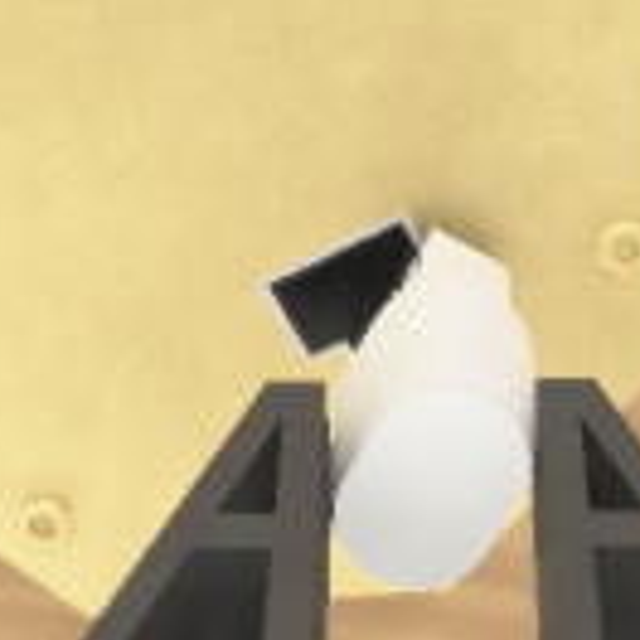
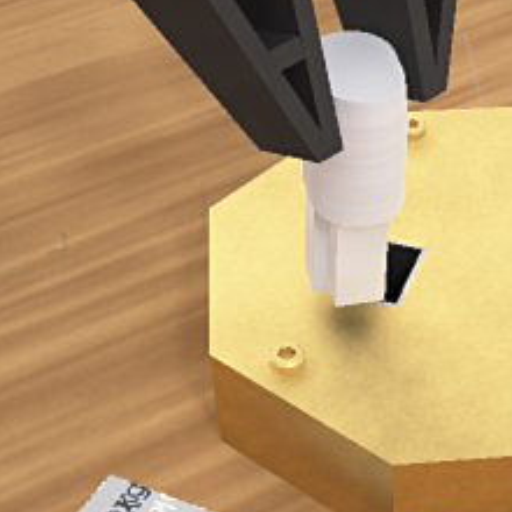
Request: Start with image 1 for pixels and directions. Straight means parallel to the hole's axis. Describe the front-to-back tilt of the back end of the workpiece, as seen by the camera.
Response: Leaning toward the camera
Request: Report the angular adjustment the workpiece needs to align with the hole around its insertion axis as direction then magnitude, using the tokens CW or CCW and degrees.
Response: CW 33
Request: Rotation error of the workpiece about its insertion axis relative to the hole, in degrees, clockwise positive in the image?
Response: -33
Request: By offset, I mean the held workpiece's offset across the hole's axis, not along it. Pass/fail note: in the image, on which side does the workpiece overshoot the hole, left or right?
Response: Right
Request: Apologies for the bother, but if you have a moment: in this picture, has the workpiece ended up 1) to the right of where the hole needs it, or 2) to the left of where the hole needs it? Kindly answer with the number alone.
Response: 1
